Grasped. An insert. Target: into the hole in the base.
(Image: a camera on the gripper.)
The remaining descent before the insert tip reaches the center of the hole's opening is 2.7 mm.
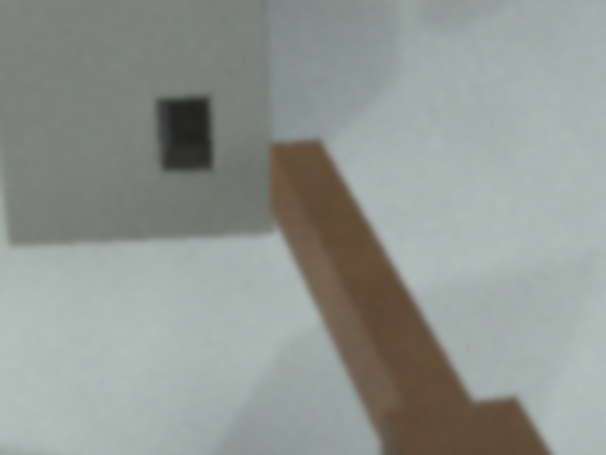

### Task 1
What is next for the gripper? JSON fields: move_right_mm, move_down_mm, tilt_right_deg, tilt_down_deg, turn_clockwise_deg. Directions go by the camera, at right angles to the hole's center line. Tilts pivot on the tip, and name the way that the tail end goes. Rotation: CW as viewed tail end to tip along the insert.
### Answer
{"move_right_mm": -11.7, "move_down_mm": -3.5, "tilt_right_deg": -13, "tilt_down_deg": -12, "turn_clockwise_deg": -2}
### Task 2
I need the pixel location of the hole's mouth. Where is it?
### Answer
[185, 135]
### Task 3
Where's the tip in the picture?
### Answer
[294, 173]
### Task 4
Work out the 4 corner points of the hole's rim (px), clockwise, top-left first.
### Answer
[155, 99], [210, 96], [214, 170], [160, 173]
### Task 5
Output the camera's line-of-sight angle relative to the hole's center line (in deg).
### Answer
12.1°
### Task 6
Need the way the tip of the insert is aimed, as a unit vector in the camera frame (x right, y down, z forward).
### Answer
[-0.18, -0.55, 0.82]
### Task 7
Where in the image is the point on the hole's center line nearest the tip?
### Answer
[183, 140]
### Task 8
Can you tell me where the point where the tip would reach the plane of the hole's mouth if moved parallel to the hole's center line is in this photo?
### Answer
[294, 168]
